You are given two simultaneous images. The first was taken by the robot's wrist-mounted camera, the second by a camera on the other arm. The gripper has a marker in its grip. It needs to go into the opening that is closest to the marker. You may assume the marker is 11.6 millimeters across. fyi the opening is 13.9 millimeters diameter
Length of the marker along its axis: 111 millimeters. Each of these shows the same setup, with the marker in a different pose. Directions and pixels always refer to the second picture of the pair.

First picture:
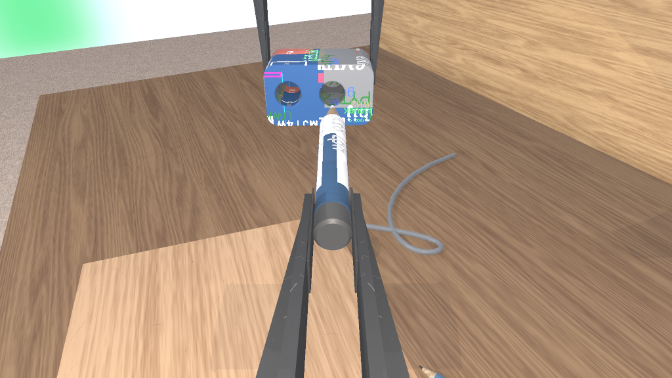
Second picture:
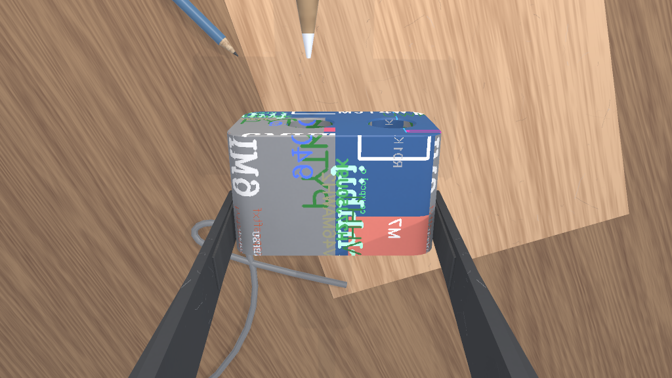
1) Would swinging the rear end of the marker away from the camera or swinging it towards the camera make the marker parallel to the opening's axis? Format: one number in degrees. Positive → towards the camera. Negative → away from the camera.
0.0
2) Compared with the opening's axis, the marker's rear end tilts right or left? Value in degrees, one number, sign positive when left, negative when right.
0.0
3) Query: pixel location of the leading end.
[308, 58]

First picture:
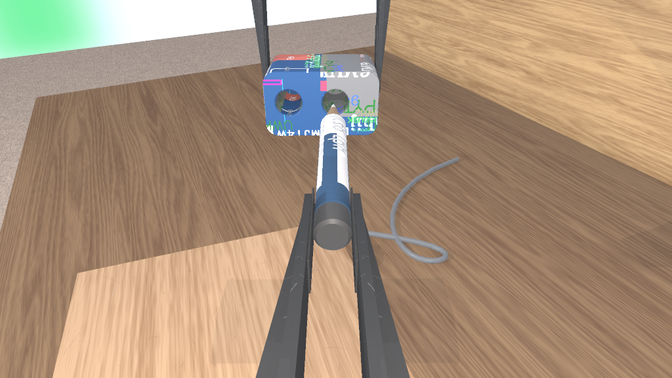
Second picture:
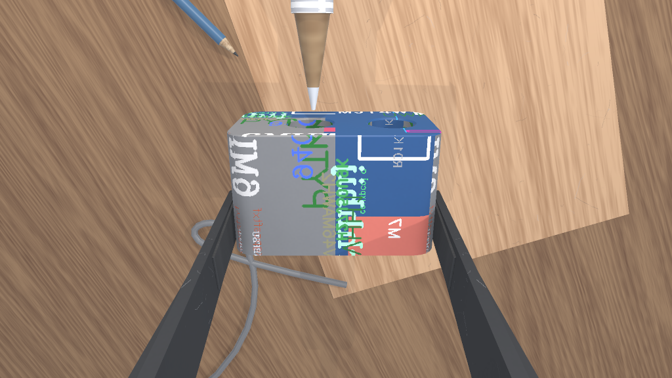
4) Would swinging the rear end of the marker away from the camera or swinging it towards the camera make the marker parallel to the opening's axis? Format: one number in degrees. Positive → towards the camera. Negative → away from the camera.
+0.2
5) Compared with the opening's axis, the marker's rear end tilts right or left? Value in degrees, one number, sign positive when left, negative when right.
-0.3
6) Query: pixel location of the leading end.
[313, 109]

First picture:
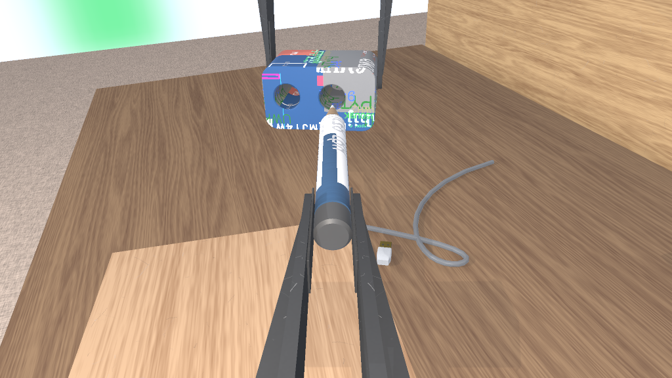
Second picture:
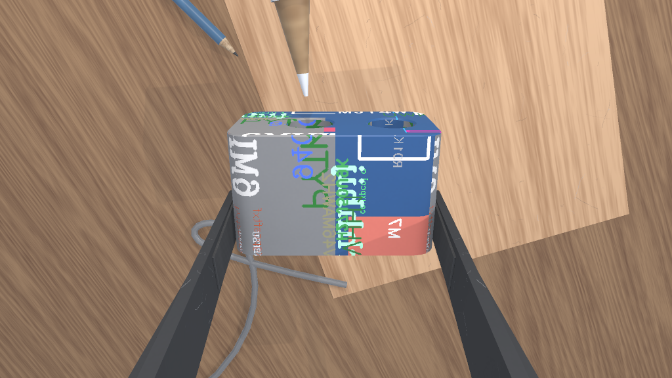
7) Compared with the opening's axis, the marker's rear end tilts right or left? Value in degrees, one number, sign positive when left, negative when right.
+7.1
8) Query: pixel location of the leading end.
[306, 96]

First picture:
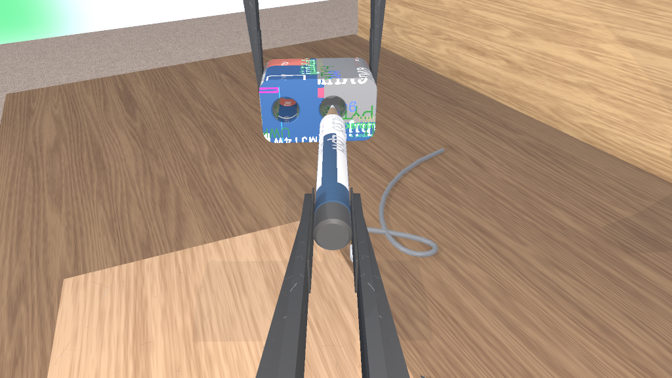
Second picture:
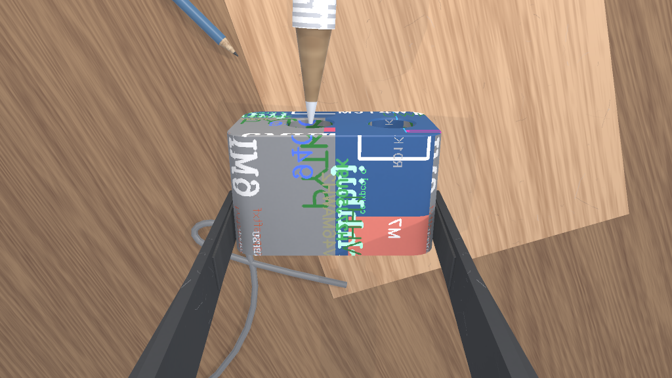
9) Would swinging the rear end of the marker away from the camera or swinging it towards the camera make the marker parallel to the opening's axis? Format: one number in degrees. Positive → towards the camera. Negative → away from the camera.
-2.0
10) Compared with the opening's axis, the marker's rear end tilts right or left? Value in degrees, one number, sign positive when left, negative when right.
-2.9
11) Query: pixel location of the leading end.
[310, 123]
